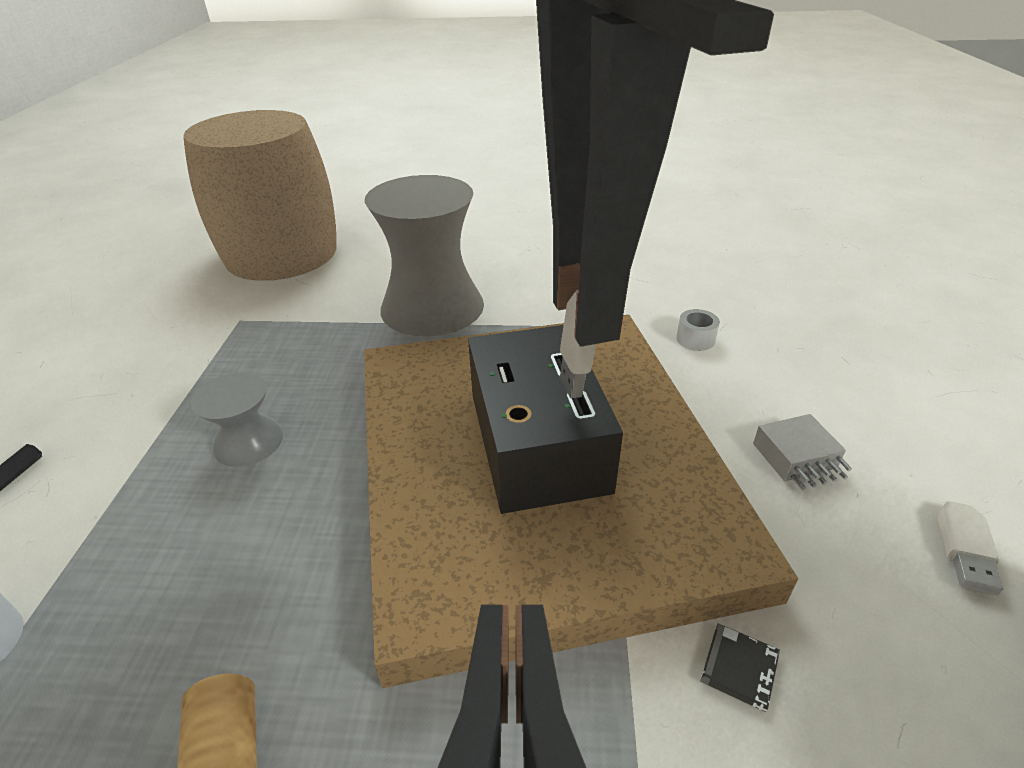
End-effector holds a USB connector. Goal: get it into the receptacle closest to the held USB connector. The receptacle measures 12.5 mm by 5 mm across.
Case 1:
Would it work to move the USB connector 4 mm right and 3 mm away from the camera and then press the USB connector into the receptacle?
No. Tilt the USB connector's tail end 5 deg left, pivoting on its tip. Twist it 4 deg clockwise, as seen from its tail end. Then make that move, and slide it straight in.
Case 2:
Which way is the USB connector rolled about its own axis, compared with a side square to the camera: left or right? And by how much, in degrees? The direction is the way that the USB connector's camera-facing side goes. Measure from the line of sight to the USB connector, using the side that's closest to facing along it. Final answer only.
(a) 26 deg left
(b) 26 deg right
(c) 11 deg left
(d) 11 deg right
b
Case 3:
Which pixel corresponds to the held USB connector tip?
(570, 387)
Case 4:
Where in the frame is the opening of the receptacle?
(580, 404)
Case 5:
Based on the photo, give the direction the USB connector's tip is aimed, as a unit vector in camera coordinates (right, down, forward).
[-0.07, 0.76, 0.64]
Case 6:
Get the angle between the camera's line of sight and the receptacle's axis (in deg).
49
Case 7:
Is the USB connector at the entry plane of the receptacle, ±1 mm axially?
no
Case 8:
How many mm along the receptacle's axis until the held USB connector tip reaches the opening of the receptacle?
10 mm
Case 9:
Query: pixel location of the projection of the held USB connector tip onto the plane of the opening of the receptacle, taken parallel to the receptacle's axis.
(569, 408)
